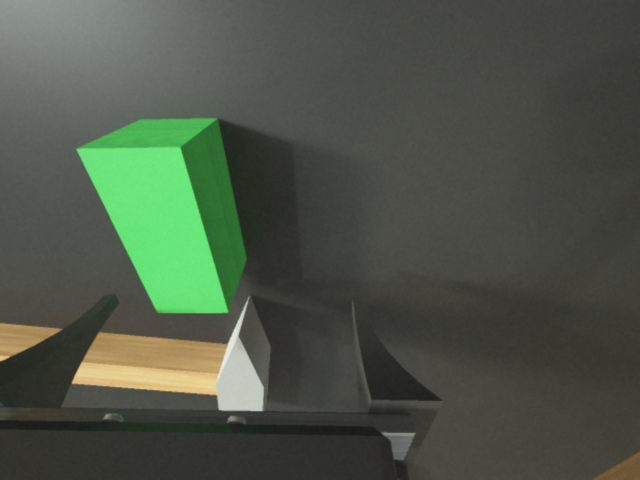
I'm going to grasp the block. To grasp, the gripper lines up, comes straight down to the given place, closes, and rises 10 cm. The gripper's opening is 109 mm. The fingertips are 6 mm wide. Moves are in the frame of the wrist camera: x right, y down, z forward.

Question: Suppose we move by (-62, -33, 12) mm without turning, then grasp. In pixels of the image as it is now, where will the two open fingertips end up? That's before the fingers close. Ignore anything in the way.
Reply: (11, 228) and (227, 232)

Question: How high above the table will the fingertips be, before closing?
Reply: 7 mm

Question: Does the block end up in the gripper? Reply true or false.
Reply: false

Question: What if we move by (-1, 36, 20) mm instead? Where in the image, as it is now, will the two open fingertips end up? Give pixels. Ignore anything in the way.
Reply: (140, 359) and (346, 362)

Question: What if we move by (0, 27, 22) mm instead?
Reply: (145, 339) and (347, 343)
